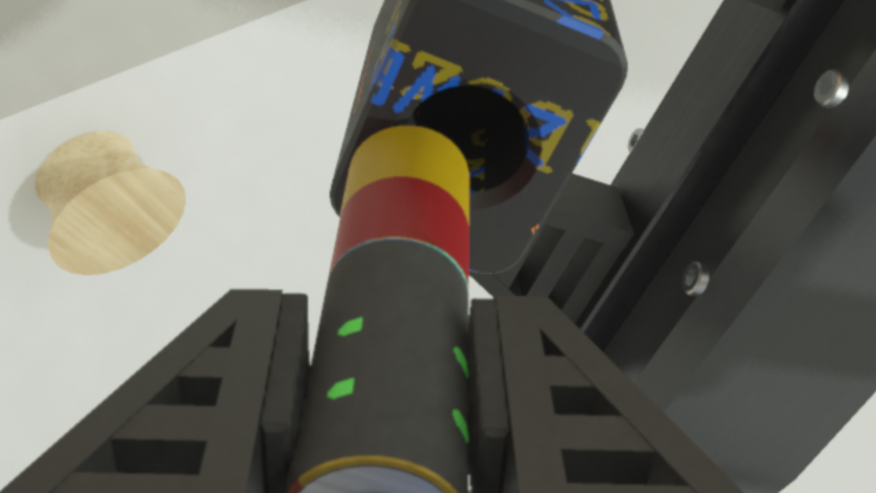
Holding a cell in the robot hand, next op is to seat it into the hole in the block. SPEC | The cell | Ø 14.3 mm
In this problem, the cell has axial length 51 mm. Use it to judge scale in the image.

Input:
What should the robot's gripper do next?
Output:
Move the cell 6.4 mm right and 4.6 mm toward the camera. Then slide it straight in.
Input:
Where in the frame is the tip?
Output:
[409, 176]
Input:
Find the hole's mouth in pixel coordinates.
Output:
[466, 147]
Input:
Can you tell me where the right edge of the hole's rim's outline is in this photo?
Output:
[528, 153]
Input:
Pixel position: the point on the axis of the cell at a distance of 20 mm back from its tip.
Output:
[398, 280]
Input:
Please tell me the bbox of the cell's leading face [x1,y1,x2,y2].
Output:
[349, 124, 468, 225]
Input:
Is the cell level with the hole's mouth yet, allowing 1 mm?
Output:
Yes
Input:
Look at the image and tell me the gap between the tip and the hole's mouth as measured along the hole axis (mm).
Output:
0.3 mm
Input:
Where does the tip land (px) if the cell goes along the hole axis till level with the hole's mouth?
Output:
[409, 175]
